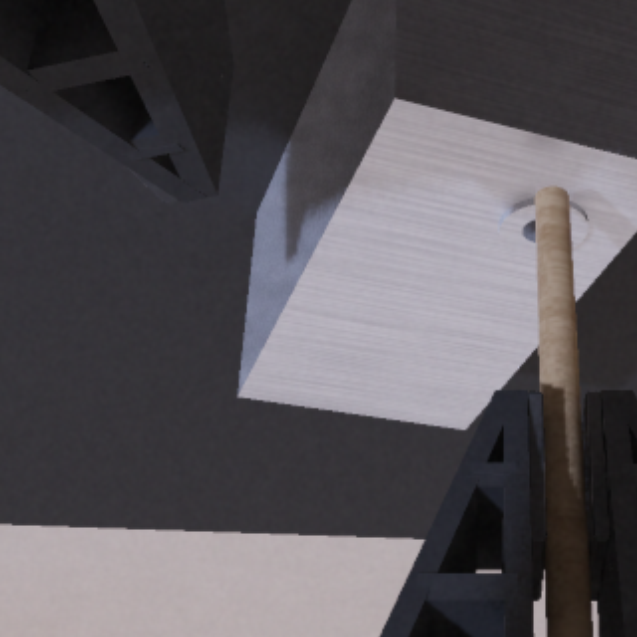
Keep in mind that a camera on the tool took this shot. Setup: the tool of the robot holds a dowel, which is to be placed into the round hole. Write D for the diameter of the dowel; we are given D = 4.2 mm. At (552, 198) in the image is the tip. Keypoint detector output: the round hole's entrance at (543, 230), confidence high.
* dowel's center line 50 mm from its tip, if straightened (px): (593, 617)
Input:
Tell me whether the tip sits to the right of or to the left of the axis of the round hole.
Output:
right
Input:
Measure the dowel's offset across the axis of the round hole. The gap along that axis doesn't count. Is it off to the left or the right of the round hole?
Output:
right
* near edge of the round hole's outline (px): (542, 217)
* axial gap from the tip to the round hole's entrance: 4.3 mm
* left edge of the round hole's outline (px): (522, 232)
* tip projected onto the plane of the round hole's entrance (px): (549, 170)
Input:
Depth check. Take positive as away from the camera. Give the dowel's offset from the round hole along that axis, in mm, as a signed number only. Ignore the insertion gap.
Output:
-12.7
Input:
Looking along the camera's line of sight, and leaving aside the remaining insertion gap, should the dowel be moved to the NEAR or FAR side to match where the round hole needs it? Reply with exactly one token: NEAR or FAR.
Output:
FAR
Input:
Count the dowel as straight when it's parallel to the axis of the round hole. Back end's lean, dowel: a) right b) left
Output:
b
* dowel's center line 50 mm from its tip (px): (568, 601)
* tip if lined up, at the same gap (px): (546, 257)
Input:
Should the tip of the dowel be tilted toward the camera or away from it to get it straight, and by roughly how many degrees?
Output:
Toward the camera, 4.9°
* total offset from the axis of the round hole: 12.7 mm
